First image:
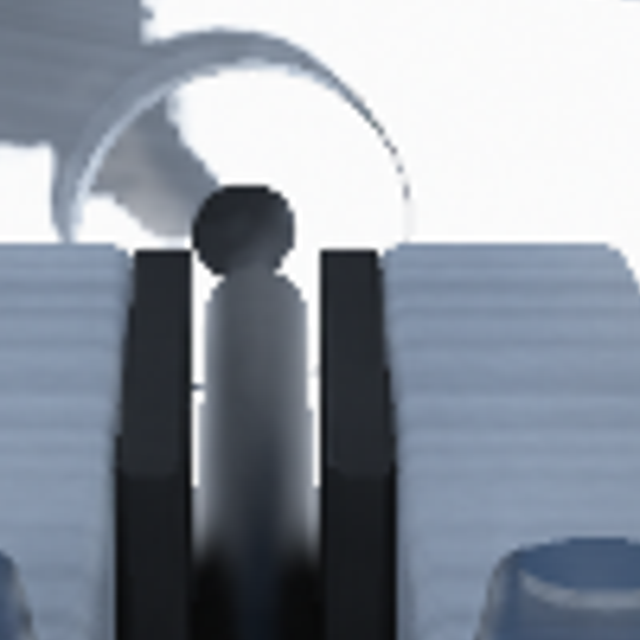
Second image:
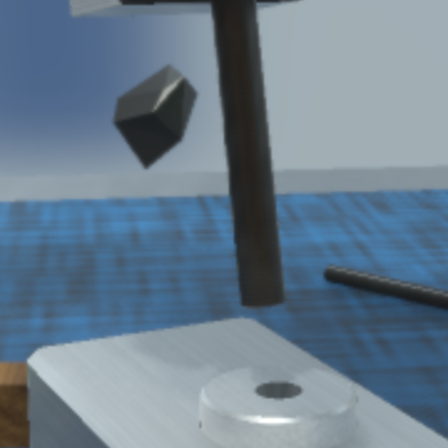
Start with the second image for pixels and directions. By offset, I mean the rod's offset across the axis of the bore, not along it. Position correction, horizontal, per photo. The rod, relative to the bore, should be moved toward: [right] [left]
Right
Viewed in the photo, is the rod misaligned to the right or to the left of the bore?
Left
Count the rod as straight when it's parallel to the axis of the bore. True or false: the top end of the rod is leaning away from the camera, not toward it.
True
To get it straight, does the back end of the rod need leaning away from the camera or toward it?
Toward the camera
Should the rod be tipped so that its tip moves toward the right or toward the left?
Its tip should move toward the left.
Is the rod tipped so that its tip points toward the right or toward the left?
Its tip points toward the right.
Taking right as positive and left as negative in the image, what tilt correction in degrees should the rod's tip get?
-6°
